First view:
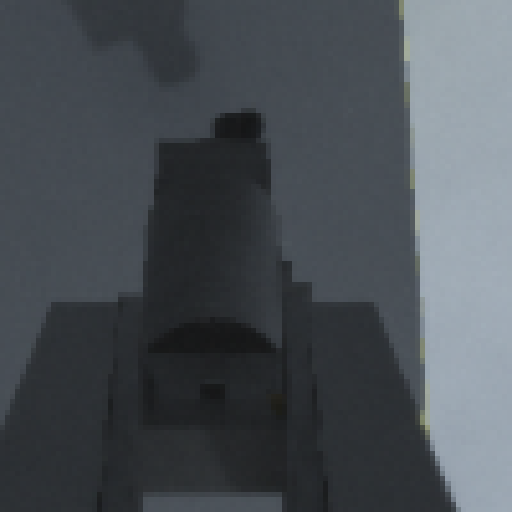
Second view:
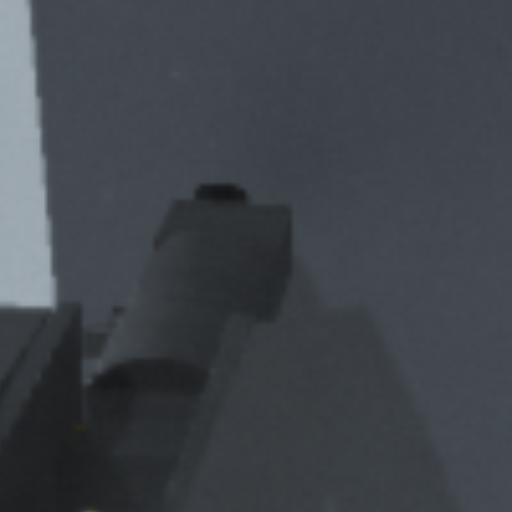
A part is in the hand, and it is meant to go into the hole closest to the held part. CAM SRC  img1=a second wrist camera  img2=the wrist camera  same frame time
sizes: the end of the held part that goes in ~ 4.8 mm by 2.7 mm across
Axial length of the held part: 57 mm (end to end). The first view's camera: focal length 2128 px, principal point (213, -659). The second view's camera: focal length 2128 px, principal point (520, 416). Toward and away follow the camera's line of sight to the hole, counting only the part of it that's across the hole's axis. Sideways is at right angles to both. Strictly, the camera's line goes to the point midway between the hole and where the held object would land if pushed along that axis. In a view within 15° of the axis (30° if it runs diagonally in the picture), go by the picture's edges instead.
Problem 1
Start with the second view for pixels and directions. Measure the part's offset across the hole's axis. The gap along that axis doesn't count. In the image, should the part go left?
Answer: Yes
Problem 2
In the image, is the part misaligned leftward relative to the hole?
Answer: No
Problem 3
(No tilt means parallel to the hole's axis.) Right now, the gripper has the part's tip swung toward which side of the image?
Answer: Left
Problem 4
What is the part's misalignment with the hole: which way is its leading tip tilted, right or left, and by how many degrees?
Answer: Left, 11 degrees
